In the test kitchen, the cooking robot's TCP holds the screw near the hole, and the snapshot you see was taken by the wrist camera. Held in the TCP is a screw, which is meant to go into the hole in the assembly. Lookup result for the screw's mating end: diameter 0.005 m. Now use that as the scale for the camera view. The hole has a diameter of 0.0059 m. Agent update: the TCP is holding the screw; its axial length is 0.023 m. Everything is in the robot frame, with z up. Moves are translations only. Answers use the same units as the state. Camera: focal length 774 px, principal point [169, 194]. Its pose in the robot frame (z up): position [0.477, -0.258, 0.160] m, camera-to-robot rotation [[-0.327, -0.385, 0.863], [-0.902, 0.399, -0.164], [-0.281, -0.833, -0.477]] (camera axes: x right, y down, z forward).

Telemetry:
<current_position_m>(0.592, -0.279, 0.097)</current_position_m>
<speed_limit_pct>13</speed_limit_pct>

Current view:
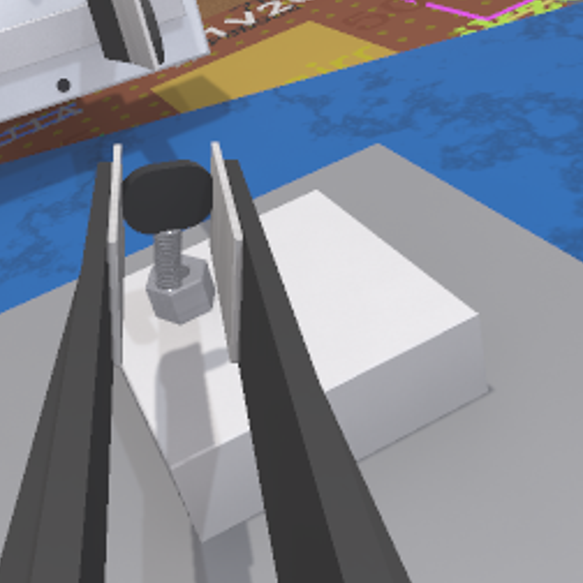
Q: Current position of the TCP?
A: (0.592, -0.279, 0.097)
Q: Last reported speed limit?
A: 13%
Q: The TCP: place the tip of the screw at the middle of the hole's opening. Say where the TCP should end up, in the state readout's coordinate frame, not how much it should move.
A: (0.611, -0.284, 0.086)
